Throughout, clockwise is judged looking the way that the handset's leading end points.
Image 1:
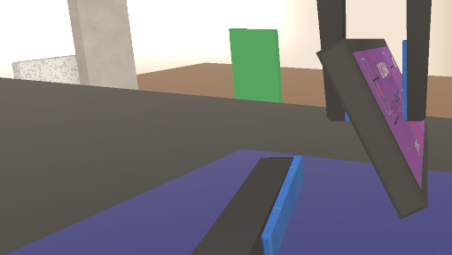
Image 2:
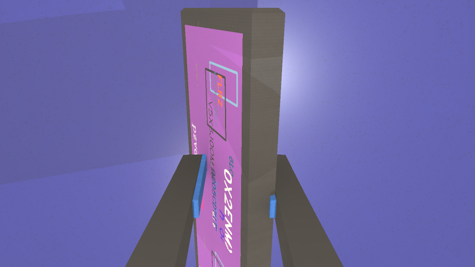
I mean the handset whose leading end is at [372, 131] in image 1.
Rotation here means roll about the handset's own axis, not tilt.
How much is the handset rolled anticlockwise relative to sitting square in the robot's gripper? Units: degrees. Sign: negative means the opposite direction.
-26
